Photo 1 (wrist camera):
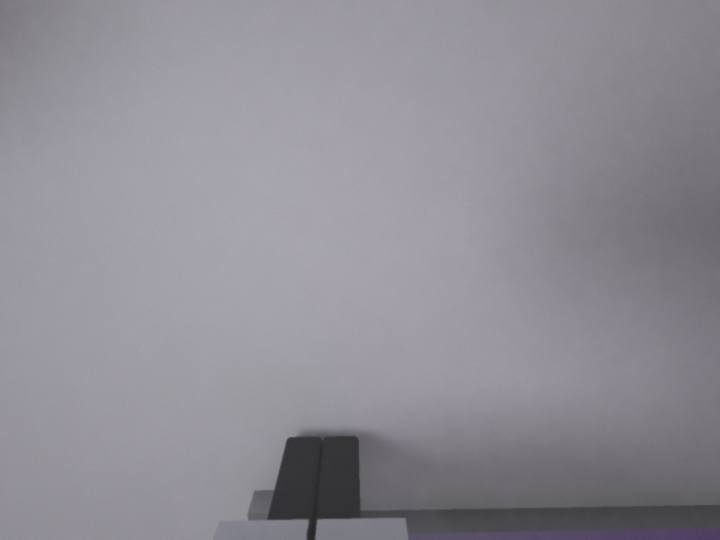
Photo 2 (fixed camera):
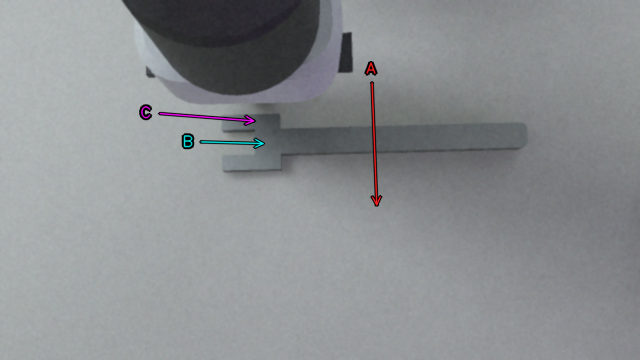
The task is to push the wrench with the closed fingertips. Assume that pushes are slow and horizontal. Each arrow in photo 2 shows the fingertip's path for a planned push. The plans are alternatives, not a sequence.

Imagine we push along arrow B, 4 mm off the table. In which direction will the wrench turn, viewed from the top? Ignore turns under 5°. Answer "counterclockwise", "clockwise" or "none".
none

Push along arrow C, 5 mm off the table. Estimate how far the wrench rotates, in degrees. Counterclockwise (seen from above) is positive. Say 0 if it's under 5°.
0

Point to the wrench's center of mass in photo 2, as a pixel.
(360, 140)
